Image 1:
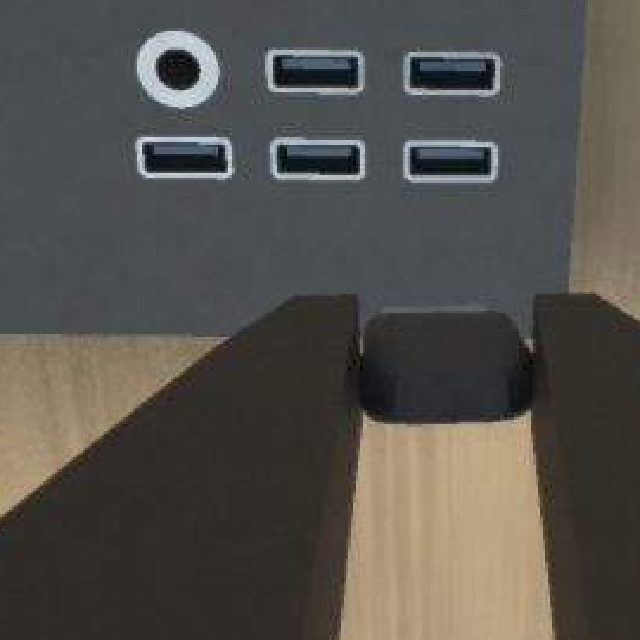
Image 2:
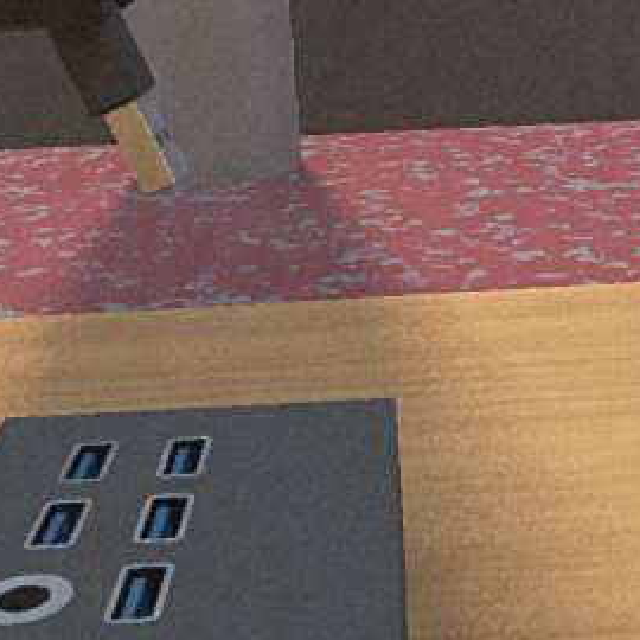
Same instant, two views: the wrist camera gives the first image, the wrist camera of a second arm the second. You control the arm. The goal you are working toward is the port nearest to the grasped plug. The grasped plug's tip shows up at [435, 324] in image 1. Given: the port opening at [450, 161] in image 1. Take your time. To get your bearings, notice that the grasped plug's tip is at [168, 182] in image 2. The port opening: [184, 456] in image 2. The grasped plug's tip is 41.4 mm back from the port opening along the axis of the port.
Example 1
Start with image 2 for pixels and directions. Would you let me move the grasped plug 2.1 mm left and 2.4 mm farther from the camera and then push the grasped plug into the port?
Not yet. Tilt the grasped plug's rear end 20.9° right and 6.7° closer to the camera, pivoting on its tip. Then make that move, and slide it straight in.

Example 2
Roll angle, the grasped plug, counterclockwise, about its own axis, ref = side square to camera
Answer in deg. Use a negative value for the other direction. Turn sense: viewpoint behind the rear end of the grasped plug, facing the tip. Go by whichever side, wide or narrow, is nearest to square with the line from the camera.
-12.0
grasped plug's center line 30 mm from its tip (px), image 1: [449, 387]
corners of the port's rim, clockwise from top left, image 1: [409, 145], [492, 146], [491, 176], [409, 175]
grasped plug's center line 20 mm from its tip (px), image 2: [96, 44]
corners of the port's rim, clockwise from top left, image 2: [173, 440], [206, 438], [196, 473], [161, 475]
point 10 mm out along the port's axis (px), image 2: [177, 393]
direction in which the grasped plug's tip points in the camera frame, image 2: [0.41, 0.86, 0.30]
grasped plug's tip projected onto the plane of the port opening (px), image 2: [200, 461]
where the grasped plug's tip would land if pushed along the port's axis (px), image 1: [437, 176]
